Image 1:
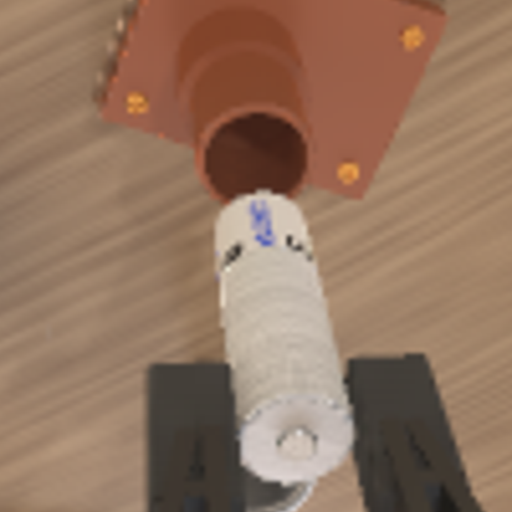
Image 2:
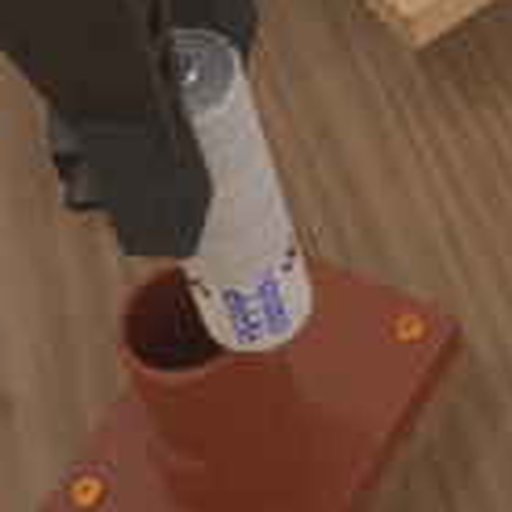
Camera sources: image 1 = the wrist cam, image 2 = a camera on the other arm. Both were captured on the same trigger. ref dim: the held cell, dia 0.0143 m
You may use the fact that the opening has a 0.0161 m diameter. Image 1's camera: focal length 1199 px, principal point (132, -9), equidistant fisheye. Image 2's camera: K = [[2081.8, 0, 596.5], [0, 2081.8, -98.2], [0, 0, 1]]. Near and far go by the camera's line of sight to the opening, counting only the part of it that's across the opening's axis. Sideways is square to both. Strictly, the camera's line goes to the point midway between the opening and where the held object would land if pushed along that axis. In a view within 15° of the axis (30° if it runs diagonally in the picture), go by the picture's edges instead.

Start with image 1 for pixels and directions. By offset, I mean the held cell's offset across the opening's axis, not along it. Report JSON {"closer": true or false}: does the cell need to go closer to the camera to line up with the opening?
{"closer": true}
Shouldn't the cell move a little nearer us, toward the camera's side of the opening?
Yes
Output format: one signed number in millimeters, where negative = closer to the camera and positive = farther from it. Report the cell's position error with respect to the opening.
10.7
